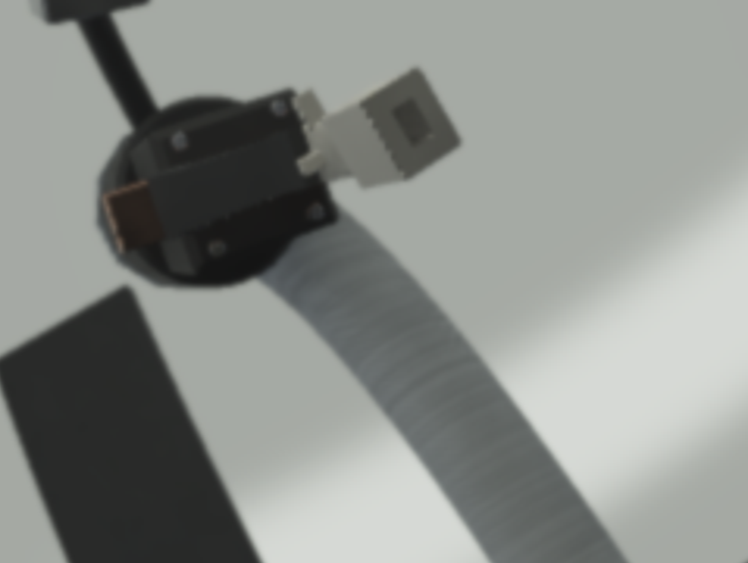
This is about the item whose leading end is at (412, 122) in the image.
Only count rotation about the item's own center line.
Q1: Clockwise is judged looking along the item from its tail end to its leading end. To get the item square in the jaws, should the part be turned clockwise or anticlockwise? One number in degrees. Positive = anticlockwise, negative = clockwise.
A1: 12
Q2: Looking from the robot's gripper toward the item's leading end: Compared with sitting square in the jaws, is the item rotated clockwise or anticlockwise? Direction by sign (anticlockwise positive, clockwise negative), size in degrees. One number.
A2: -12
